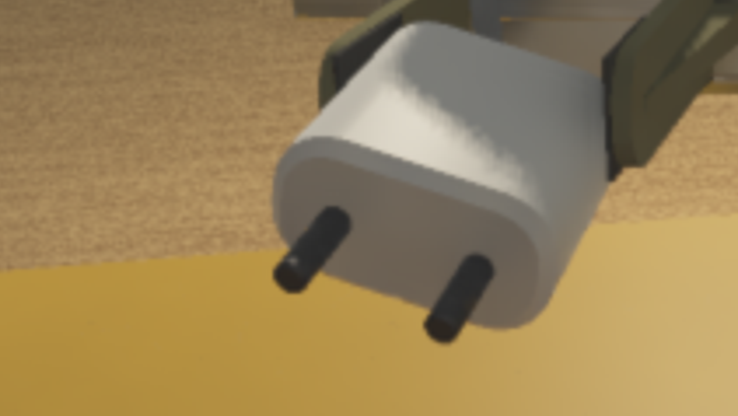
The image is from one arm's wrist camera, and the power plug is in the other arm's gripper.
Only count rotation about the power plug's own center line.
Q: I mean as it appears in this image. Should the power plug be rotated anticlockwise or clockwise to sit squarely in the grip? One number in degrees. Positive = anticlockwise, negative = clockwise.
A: 18

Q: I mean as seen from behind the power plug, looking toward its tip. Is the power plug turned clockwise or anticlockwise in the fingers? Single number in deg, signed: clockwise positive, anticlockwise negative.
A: -18

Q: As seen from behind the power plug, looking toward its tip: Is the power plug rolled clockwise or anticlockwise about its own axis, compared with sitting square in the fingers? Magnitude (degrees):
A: anticlockwise, 18°
